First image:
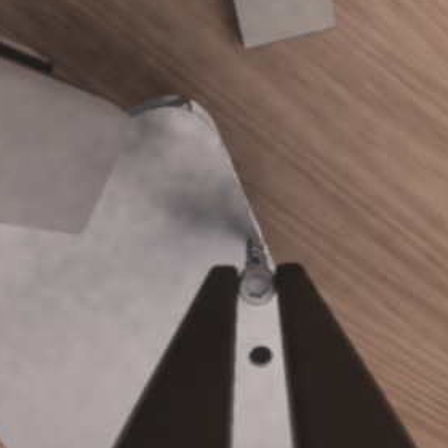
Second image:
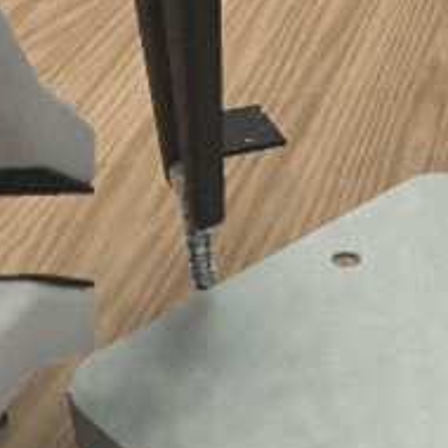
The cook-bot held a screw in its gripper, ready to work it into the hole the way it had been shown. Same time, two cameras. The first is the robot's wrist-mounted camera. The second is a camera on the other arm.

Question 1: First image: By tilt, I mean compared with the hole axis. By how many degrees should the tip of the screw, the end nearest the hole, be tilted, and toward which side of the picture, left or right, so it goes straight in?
4° to the left
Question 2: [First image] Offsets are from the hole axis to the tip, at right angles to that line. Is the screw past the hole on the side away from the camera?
No
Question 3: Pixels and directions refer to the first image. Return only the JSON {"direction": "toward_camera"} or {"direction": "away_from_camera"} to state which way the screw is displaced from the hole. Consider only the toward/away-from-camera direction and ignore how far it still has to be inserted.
{"direction": "toward_camera"}
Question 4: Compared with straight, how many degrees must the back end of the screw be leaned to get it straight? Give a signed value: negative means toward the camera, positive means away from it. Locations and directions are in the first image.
+4°
